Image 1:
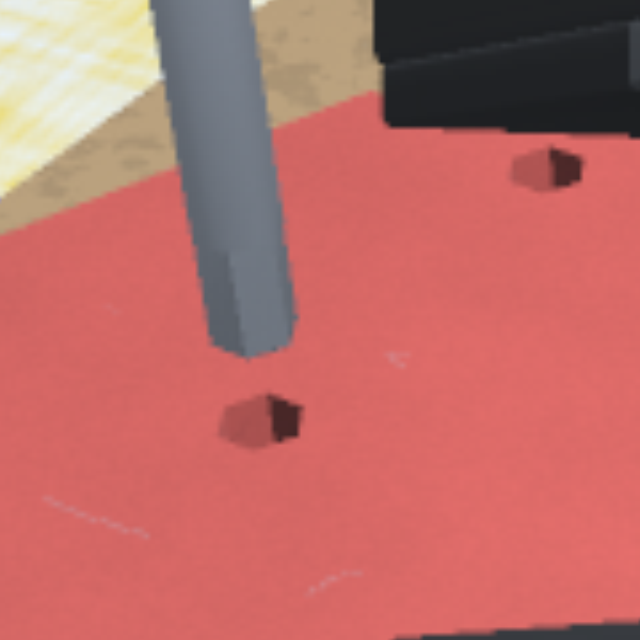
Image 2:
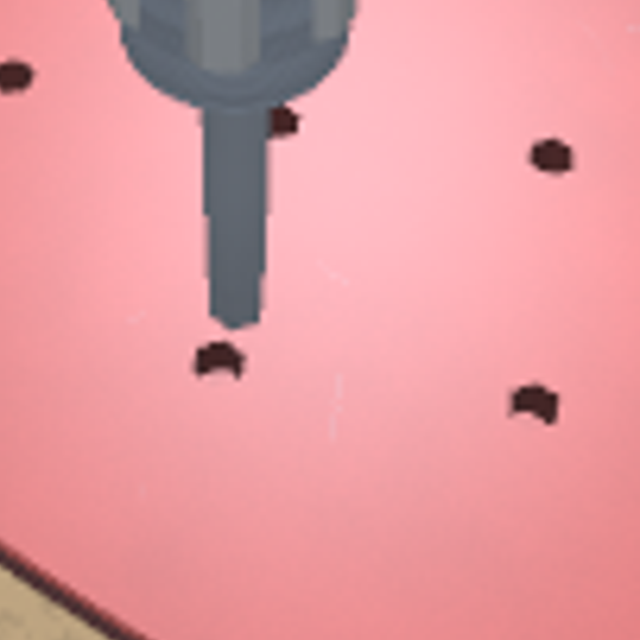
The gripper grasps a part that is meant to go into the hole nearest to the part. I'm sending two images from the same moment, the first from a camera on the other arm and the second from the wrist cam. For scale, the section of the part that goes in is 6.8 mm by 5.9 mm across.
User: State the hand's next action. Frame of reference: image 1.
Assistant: Move the part 0.0006 m left and 0.0028 m away from the camera. Then slide it straight in.
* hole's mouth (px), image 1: x=260, y=421
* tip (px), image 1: x=255, y=335
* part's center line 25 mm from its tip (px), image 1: x=208, y=47
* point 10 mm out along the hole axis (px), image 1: x=245, y=318
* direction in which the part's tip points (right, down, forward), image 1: [0.03, 0.79, 0.61]
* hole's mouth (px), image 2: x=219, y=363
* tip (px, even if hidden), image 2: x=236, y=309
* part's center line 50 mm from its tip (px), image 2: x=235, y=48
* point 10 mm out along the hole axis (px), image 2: x=218, y=324
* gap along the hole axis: 0.0105 m
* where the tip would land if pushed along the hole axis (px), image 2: x=236, y=349
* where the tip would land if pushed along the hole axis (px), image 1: x=271, y=443
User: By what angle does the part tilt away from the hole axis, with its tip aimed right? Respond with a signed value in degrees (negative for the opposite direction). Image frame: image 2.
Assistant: 0
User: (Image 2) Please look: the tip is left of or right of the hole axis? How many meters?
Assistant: right, 0.0021 m
